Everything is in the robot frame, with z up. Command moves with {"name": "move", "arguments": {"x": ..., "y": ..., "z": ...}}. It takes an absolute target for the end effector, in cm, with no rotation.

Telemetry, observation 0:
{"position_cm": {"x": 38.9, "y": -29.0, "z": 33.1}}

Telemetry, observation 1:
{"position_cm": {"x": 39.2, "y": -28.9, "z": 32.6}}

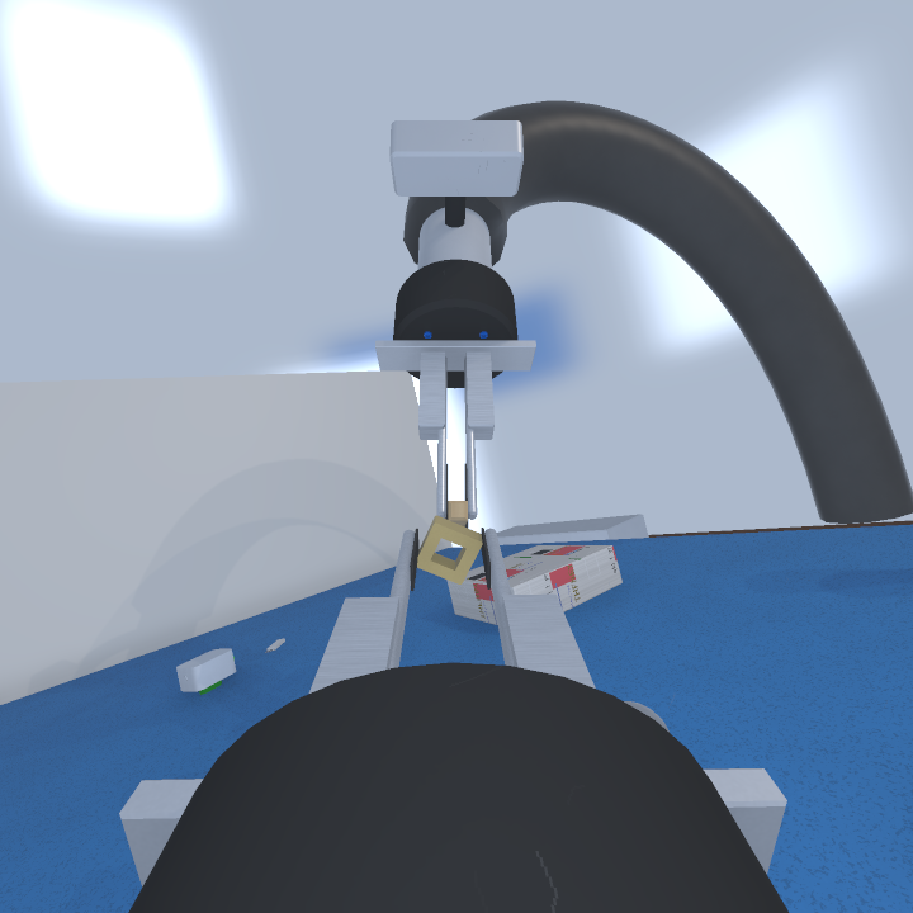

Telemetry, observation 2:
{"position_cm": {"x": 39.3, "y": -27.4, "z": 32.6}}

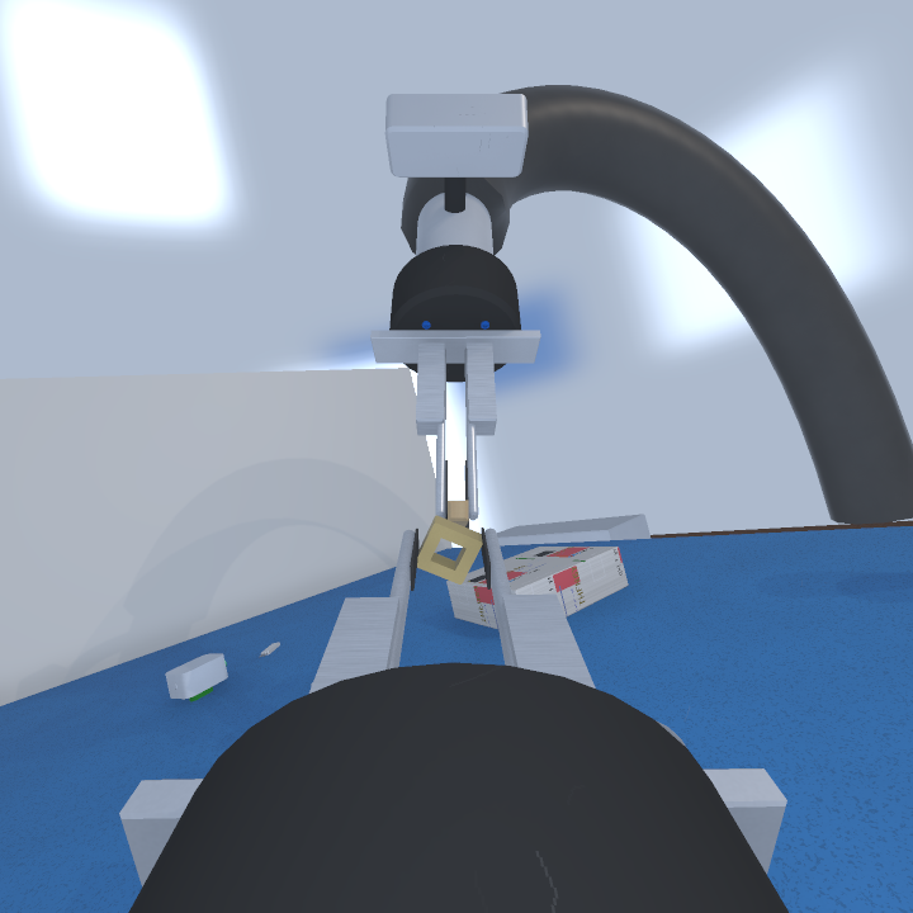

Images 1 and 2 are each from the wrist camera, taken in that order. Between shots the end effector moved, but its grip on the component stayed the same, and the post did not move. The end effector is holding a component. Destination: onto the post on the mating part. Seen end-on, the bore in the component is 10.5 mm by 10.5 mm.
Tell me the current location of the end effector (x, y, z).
{"x": 39.3, "y": -27.4, "z": 32.6}
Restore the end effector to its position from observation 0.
{"name": "move", "arguments": {"x": 38.9, "y": -29.0, "z": 33.1}}
